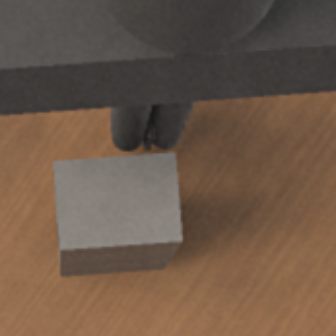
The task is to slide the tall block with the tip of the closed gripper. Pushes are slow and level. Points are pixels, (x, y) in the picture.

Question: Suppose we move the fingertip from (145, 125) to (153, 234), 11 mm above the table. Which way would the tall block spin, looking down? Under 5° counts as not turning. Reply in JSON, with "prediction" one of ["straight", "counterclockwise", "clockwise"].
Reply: {"prediction": "clockwise"}
